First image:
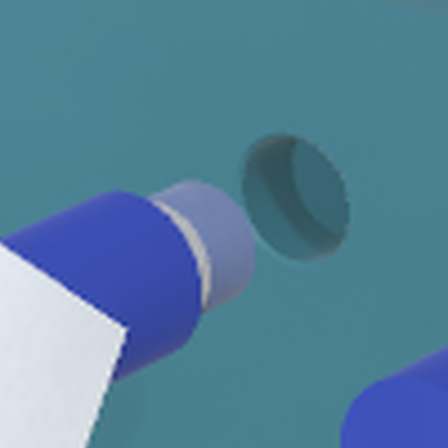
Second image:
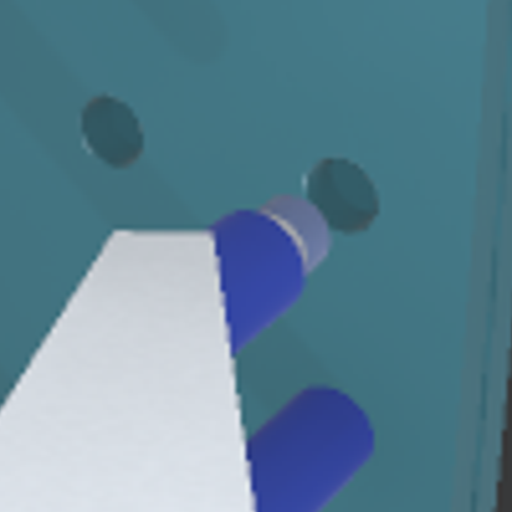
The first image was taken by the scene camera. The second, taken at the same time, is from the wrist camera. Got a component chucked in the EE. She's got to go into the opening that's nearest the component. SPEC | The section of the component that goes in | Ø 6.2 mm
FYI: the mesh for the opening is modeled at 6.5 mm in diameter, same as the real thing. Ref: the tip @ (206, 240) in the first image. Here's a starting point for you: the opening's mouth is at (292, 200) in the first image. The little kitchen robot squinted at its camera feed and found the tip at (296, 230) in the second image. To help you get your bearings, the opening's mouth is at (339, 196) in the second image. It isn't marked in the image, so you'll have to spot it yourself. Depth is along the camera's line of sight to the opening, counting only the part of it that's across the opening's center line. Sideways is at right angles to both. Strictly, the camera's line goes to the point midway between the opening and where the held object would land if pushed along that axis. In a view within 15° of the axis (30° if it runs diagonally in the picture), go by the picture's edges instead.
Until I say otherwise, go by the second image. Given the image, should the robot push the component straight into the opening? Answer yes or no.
Yes. It's lined up and straight, so guide it straight in.
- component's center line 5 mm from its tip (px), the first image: (143, 270)
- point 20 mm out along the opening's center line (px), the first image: (37, 319)
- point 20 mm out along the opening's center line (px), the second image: (204, 302)
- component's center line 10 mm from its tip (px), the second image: (227, 284)
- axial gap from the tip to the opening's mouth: 7 mm
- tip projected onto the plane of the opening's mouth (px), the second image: (339, 196)
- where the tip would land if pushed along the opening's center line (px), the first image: (292, 200)

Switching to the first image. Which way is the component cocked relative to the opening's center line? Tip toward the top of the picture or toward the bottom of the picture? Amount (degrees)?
0 degrees

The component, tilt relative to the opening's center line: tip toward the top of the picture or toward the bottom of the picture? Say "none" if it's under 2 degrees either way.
none
